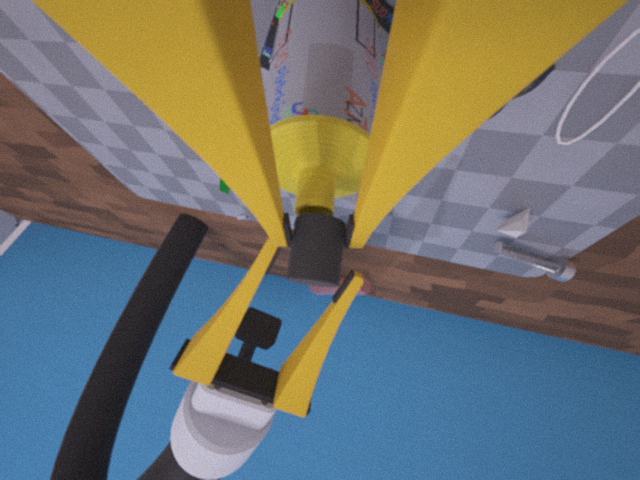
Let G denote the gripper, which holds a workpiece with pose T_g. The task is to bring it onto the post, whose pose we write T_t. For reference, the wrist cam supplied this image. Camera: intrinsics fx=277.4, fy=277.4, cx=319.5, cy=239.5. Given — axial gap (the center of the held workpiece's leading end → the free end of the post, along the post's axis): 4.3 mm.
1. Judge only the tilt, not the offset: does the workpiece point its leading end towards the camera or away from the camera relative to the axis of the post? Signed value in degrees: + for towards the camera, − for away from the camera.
6
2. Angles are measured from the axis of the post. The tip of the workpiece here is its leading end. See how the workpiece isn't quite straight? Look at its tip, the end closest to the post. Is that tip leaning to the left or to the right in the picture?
Right
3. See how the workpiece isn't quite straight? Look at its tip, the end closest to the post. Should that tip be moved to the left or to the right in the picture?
Left
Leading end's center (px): (320, 222)
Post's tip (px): (313, 213)
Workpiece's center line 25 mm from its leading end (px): (313, 276)
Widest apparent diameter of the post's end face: 39 px
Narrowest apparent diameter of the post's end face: 17 px
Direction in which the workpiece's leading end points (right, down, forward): [0.13, -0.96, 0.25]
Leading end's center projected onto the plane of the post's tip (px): (321, 214)
